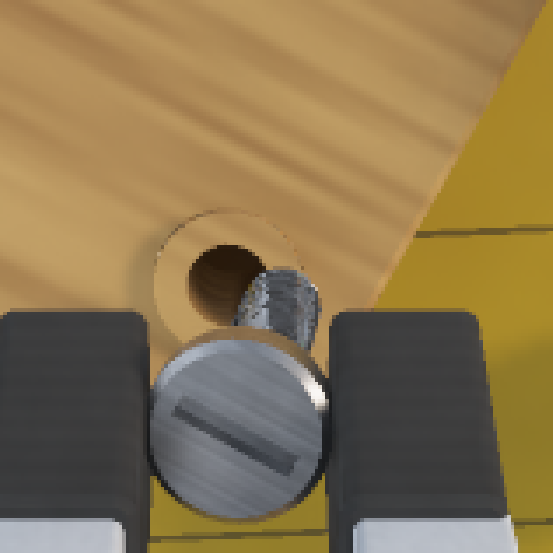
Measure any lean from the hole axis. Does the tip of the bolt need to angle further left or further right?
Further left

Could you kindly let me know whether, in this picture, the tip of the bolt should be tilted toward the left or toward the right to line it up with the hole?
The tip should be tilted toward the left.

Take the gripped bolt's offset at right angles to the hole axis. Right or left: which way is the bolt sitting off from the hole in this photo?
right
